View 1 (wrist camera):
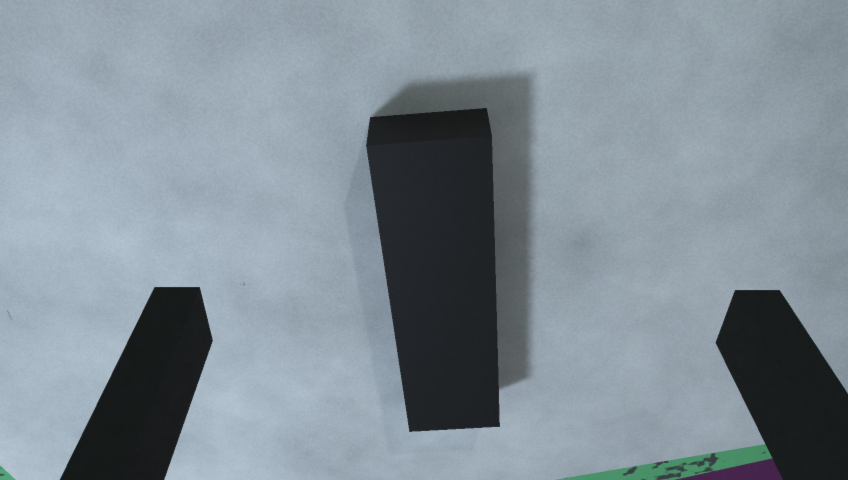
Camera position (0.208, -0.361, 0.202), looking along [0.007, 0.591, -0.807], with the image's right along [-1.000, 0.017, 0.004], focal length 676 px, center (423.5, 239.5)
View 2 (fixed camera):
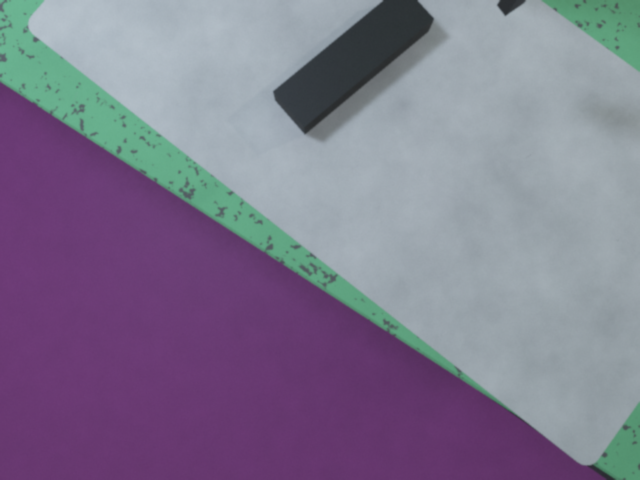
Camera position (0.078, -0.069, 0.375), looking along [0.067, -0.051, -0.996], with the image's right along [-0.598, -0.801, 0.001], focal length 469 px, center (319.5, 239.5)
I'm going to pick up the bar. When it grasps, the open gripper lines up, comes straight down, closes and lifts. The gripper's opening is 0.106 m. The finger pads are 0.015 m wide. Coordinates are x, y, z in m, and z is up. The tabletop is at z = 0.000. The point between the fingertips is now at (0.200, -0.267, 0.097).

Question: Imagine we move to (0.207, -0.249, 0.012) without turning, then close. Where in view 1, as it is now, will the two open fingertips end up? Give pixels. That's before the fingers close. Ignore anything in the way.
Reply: (266, 174) and (593, 176)

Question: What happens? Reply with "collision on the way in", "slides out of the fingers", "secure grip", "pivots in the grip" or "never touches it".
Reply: secure grip
